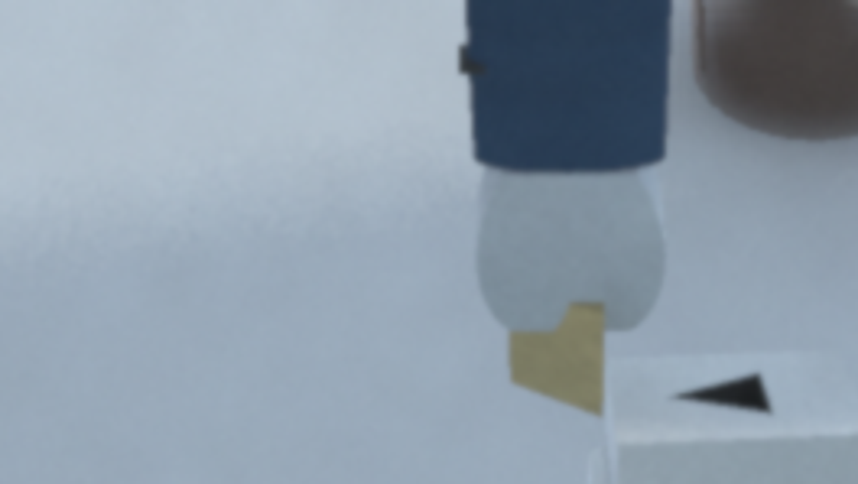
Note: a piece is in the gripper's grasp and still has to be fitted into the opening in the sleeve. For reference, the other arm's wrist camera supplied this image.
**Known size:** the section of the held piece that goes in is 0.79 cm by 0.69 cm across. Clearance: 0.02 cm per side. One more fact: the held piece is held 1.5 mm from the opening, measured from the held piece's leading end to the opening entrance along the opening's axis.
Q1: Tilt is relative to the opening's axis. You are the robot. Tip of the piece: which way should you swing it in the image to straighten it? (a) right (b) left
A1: a
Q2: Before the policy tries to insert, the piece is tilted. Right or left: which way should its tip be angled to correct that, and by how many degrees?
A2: Right, 2.1 degrees
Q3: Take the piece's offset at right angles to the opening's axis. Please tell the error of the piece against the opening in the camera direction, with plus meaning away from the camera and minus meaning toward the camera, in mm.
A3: -1 mm
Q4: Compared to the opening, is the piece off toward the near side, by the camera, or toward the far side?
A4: Toward the near side, 1 mm.
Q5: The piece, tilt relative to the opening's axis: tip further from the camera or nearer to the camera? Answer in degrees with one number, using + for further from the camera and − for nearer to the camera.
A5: 20.2
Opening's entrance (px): [733, 394]
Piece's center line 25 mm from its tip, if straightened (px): [559, 19]
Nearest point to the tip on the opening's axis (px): [734, 374]
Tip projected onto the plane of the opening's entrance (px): [572, 402]
